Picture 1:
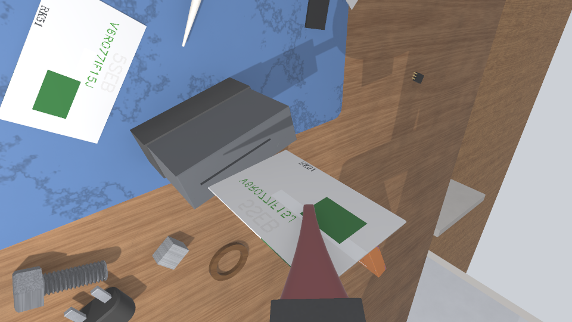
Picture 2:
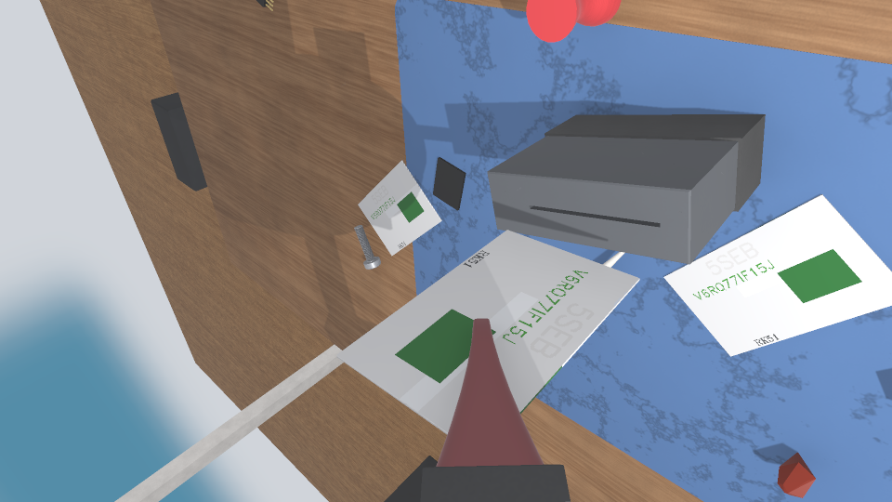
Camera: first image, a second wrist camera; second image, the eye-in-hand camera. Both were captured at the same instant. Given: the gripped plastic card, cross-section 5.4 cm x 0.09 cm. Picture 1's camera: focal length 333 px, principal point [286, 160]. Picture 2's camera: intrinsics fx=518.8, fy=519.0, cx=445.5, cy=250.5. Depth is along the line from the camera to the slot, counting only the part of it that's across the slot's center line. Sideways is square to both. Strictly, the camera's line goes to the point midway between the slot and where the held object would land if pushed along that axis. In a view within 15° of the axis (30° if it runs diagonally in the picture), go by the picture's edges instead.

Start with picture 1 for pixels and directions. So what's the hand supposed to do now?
Twist the gripped plastic card 10.1° anticlockwise, as seen from its tail end. Shift the gripped plastic card 0.8 mm toward the bottom of the picture and 6.1 mm further from the camera. Then guide it straight in.
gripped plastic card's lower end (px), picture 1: [249, 167]
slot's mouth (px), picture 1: [237, 160]
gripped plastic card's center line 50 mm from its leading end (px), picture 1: [307, 210]
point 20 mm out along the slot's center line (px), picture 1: [255, 173]
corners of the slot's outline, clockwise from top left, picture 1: [201, 182], [269, 138], [270, 140], [202, 184]
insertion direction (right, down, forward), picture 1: [-0.63, -0.39, 0.67]
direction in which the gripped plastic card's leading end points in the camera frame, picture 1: [-0.63, -0.39, 0.67]
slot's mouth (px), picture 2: [588, 215]
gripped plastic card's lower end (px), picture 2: [568, 252]
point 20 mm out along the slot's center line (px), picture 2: [561, 238]
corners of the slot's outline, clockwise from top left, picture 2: [530, 205], [657, 222], [657, 227], [531, 209]
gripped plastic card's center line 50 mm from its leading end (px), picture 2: [483, 327]
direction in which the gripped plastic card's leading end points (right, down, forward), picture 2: [0.66, -0.46, 0.60]
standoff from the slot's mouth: 19.5 mm
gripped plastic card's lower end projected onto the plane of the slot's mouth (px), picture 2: [594, 229]
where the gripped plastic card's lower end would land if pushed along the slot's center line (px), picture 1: [232, 154]
